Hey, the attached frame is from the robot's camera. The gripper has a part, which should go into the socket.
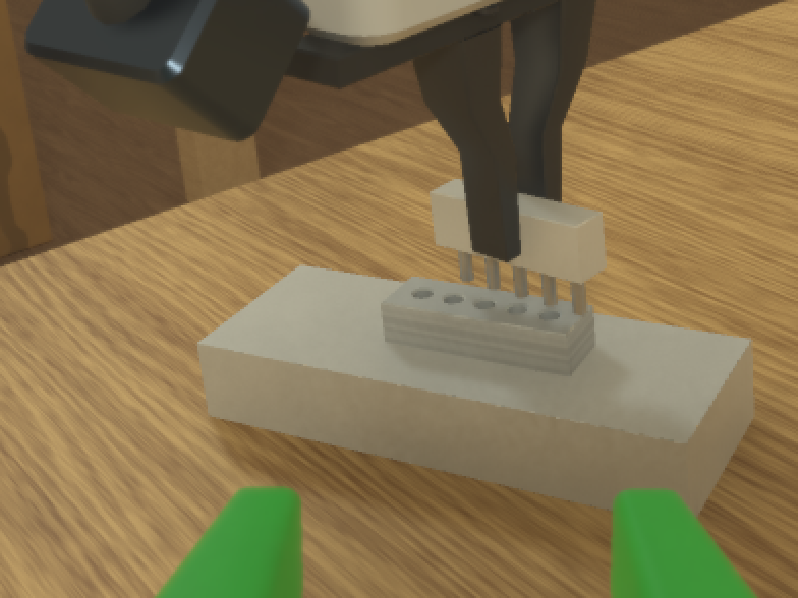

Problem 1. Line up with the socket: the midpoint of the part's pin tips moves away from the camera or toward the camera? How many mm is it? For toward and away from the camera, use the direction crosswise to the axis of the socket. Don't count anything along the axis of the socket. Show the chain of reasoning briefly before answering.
Leading end at [522, 294], socket at [484, 303]
Gap along the axis ≈ 3.7 mm
Pushed straight in, it lands at [523, 309]
Its miss has a component of 9.4 px toward the camera
Scale that way ≈ 2.1 px/mm
Offset = 9.4 / 2.1 = 4.5 mm
Answer: Away, 4.5 mm
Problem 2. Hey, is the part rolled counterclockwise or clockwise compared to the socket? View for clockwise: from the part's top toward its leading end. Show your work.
Across its leading end, its midline runs from [462, 277] to [585, 313]
Matched to the socket, that would run from [452, 284] to [595, 305]
So it's rolled about 13° clockwise
Answer: Clockwise
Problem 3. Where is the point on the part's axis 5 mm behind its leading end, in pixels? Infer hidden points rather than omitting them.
[520, 274]
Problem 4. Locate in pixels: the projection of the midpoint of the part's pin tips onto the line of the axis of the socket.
[483, 288]
